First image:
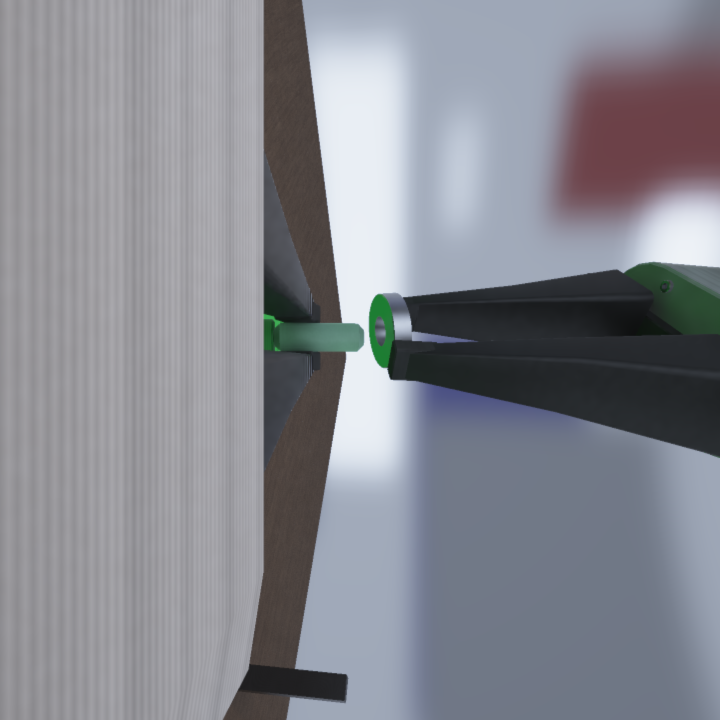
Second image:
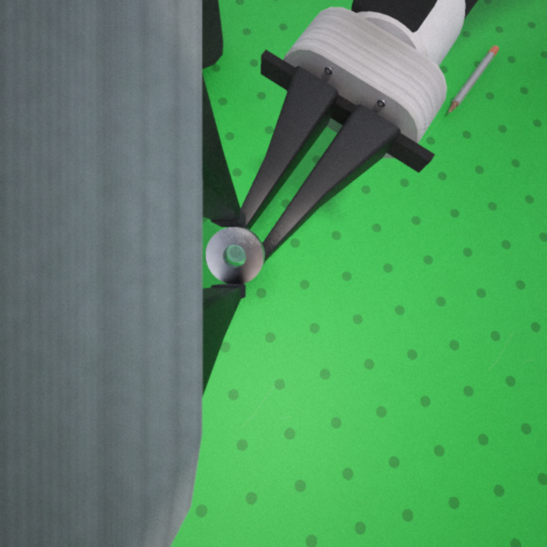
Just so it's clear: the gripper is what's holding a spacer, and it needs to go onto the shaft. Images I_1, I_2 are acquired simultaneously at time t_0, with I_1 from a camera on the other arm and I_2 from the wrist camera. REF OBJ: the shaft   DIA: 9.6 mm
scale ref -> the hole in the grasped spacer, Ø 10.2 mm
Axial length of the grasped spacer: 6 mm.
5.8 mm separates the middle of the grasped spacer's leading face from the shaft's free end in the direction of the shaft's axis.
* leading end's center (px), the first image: [380, 331]
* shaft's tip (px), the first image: [363, 337]
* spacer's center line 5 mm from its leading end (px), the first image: [393, 330]
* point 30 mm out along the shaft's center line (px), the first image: [449, 338]
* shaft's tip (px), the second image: [235, 252]
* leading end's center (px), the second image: [236, 254]
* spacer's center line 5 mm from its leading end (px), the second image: [234, 256]
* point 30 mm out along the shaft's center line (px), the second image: [221, 247]
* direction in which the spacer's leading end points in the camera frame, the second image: [0.08, -0.20, 0.98]
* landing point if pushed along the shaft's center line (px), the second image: [239, 255]
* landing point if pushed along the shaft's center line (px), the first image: [363, 331]

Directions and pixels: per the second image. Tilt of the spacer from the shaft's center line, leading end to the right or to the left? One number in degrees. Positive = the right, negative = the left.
+1.0

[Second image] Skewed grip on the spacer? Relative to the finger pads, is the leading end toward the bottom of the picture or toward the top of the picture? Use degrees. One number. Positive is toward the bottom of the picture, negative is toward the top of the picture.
-11.1

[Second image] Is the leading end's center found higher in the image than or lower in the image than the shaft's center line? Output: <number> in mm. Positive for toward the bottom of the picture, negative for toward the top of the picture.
+1.4

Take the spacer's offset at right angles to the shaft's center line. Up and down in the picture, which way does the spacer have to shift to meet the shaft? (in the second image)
Up

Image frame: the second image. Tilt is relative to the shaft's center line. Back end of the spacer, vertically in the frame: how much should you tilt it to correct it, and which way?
11.1°, up

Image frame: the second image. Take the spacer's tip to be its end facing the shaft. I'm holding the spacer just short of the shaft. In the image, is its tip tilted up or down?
Up

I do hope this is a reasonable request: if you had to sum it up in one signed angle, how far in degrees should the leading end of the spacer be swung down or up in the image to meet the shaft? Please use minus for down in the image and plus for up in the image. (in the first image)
+4.7°

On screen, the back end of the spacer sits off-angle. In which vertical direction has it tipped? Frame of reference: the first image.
Up
